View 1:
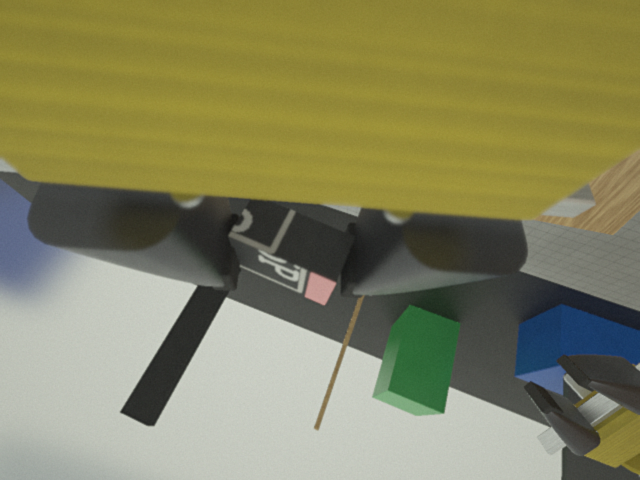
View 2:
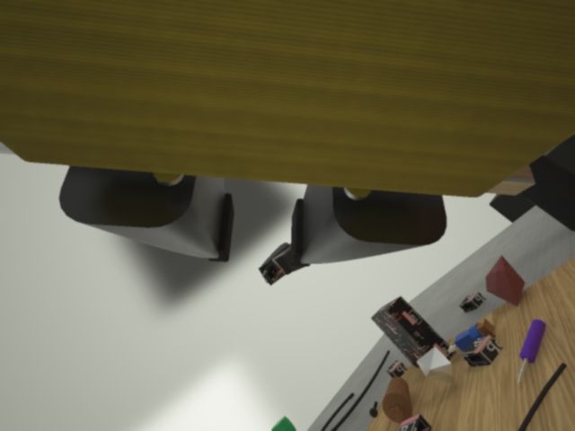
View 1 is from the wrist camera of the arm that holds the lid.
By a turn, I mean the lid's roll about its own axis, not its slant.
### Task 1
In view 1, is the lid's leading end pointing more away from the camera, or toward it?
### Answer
Away

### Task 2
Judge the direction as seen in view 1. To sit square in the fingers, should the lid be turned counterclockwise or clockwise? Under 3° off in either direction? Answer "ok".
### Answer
Counterclockwise

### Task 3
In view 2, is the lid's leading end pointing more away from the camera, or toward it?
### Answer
Toward
